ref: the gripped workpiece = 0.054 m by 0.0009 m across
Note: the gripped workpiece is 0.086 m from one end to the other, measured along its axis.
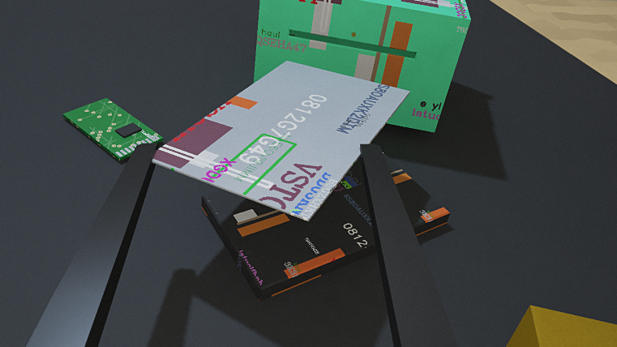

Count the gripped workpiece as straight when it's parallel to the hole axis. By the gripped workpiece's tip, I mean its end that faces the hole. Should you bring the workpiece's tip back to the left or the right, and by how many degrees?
The left, 19°
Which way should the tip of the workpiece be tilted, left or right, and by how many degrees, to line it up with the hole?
Left, 19 degrees
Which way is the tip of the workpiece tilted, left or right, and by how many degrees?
Right, 19 degrees
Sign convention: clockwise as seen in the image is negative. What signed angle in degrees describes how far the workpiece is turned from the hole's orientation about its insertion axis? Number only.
6
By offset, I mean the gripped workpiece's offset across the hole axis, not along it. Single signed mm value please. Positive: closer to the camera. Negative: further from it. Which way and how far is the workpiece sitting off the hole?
-3
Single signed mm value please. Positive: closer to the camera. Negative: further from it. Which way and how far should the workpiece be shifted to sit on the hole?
3
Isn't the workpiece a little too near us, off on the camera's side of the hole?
No
